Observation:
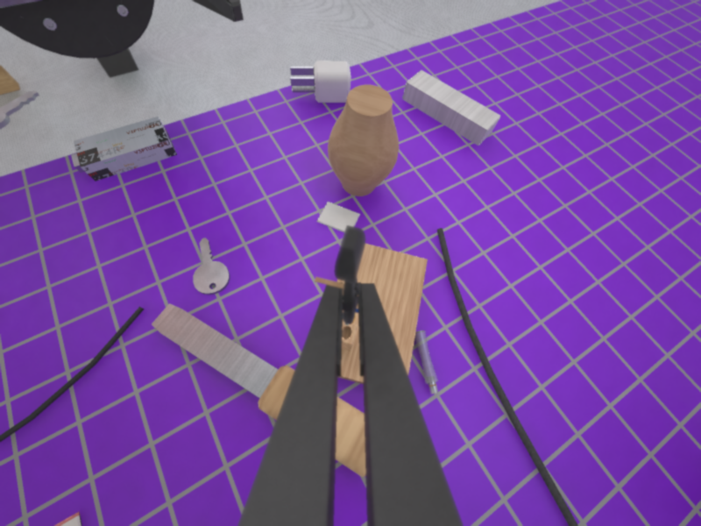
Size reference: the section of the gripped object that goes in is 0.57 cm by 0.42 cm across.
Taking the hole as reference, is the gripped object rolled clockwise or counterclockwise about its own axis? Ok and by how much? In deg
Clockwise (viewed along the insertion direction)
0°
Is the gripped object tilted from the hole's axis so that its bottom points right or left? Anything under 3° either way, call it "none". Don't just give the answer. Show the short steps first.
Bottom at (350, 318)
50 mm back along its center line: (350, 278)
If it were straight, that would be at (362, 270)
The difference has a component of 12.2 px left
At about 3.77 px/mm, that's 12.2 / 3.77 = 3.2 mm
Its tail end leans asin(3.2 / 50) = 4° that way, so its bottom points right
Final answer: Right
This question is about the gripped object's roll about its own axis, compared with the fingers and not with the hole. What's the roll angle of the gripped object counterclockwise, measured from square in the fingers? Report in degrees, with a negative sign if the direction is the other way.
-15
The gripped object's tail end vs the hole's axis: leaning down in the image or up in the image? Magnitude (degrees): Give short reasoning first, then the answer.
Bottom at (350, 318)
50 mm back along its center line: (350, 278)
If it were straight, that would be at (362, 270)
The difference has a component of 8.1 px down in the image
At about 3.49 px/mm, that's 8.1 / 3.49 = 2.3 mm
Its tail end leans asin(2.3 / 50) = 3° that way, so its bottom points up in the image
Final answer: Down, 3°
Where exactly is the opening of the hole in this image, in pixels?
(346, 332)
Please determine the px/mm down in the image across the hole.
2.0
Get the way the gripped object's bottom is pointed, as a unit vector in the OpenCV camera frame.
[0.00, 0.38, 0.93]
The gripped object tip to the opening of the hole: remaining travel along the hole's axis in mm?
Can't tell exactly when looking along the axis: about 23 to 39 mm. A side view would help.
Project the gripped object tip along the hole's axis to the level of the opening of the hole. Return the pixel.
(346, 332)
